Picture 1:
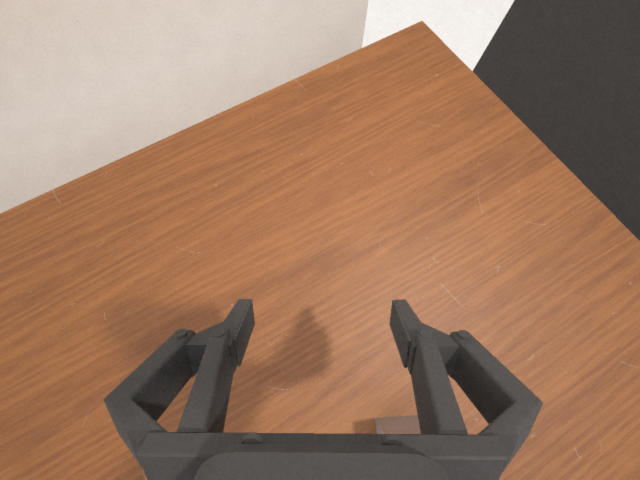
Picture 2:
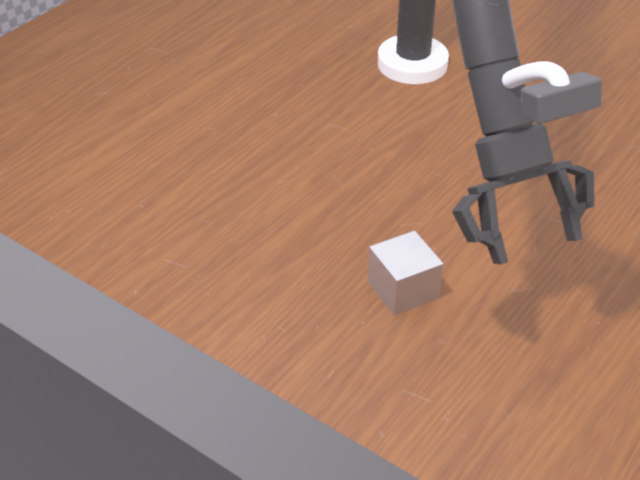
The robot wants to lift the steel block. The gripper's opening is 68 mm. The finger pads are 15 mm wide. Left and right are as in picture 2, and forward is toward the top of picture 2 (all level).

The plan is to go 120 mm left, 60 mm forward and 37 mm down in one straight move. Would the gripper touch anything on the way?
No
